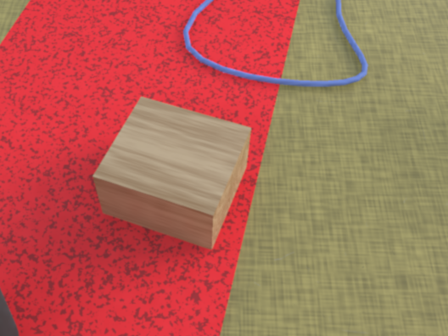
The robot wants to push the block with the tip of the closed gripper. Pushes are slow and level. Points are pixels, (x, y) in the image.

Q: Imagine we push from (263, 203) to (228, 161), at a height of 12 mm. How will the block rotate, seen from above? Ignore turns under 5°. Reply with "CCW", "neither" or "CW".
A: CCW
